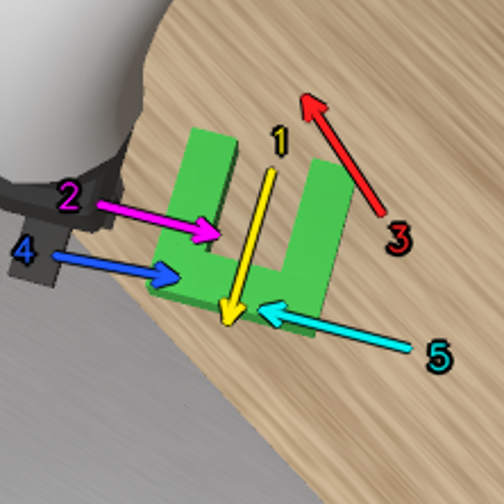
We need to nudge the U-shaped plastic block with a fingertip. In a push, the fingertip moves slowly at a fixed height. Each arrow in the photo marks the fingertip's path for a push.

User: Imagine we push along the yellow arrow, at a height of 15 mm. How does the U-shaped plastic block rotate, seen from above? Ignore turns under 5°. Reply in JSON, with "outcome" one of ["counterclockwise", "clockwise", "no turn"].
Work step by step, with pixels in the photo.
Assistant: The push goes from [271, 171] to [227, 321].
In the photo, it goes mostly down.
The center of mass is at [250, 243].
The push's line passes through the center of mass.
Pushing down, through the center of mass, slides it with almost no turn.
Answer: {"outcome": "no turn"}
